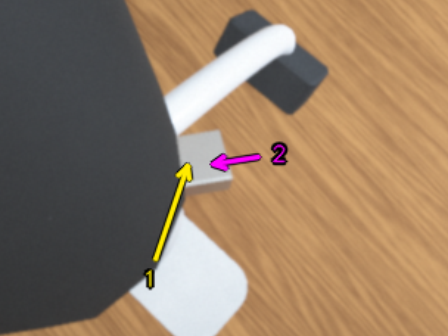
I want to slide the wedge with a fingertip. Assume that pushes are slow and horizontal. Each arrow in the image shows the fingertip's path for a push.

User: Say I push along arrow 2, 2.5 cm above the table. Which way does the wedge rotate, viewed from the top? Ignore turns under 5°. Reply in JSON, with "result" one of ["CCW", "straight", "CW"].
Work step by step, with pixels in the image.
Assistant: The push goes from [258, 157] to [213, 164].
In the image, it goes mostly left.
The center of mass is at [194, 169].
The push's line passes through the center of mass.
Pushing left, through the center of mass, slides it with almost no turn.
Answer: {"result": "straight"}
